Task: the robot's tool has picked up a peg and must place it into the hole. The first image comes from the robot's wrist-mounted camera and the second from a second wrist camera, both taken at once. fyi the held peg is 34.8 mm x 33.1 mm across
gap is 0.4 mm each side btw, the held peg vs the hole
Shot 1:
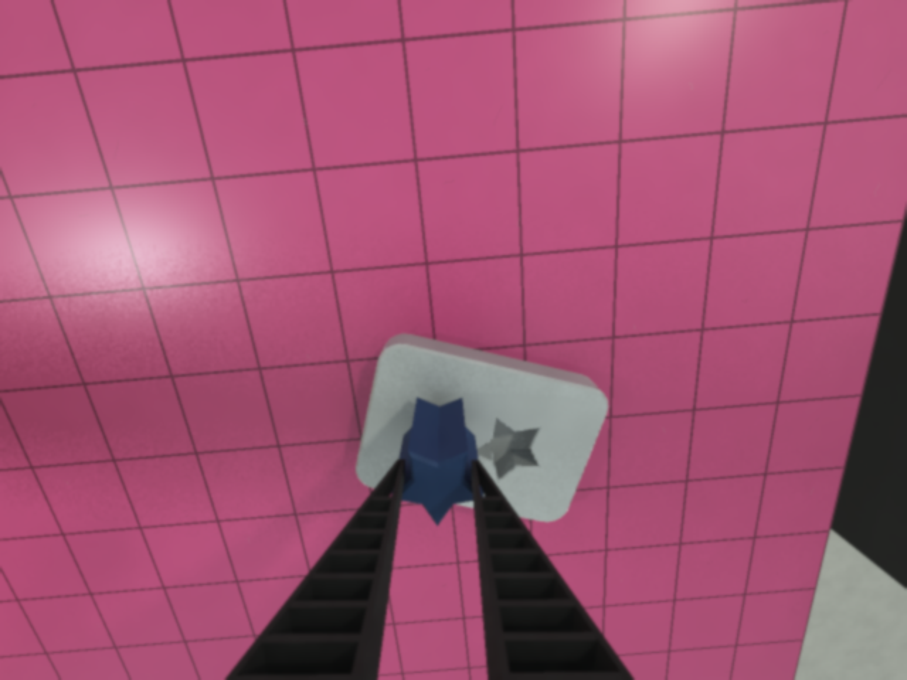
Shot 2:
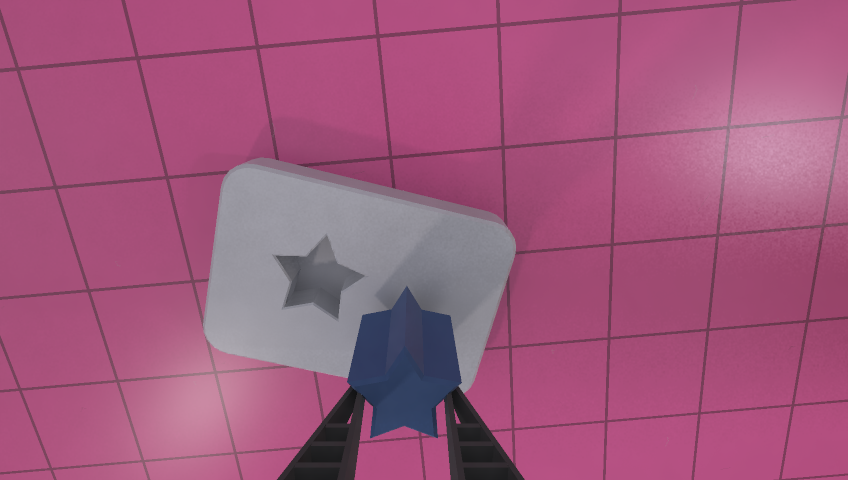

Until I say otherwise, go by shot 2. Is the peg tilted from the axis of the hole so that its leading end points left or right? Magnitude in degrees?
0°
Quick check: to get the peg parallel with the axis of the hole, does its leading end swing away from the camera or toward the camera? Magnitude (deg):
0°
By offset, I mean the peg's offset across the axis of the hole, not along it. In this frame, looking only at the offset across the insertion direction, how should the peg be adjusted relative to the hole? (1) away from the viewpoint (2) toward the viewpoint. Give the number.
2
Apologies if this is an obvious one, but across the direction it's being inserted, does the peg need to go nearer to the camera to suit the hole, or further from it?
nearer
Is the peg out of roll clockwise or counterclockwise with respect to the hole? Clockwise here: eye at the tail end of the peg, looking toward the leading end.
Counterclockwise
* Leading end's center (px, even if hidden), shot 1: [439, 423]
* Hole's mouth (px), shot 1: [509, 450]
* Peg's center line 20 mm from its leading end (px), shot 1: [438, 446]
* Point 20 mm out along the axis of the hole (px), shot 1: [515, 474]
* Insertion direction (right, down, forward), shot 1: [-0.02, -0.29, 0.96]
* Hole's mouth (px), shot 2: [317, 279]
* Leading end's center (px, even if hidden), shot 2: [406, 326]
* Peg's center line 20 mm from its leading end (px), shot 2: [405, 353]
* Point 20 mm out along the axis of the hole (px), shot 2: [306, 301]
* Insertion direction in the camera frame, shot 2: [-0.02, -0.29, 0.96]
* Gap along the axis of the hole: 5.3 mm
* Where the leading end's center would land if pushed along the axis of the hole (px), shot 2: [406, 320]
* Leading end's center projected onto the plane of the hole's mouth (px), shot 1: [439, 418]
